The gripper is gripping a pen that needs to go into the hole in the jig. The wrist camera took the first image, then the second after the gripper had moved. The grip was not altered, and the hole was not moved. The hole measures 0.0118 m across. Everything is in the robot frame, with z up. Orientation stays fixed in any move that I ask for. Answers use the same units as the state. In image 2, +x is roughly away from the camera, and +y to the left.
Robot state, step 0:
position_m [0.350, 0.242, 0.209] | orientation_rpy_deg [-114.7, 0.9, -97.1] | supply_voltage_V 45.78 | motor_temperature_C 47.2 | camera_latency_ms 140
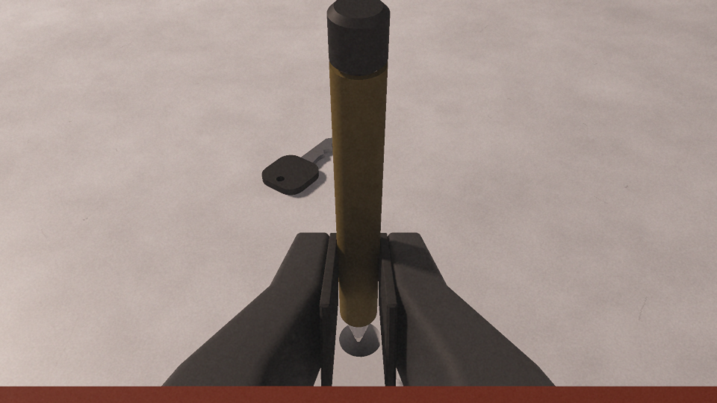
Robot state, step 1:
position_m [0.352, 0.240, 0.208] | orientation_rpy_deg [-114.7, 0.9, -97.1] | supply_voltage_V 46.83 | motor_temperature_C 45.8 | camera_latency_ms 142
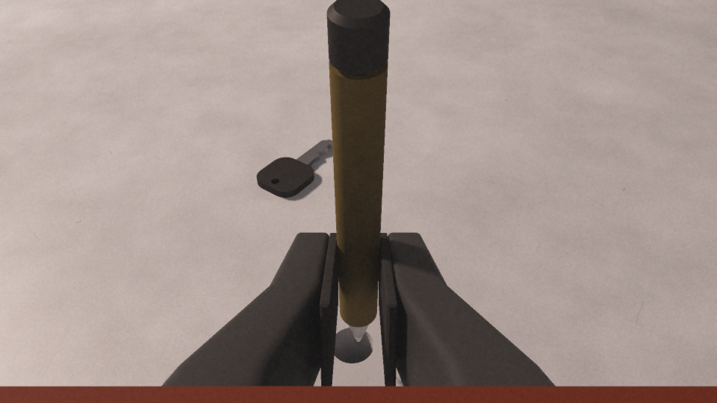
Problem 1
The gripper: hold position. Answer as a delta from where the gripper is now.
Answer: [0.000, 0.000, 0.000]
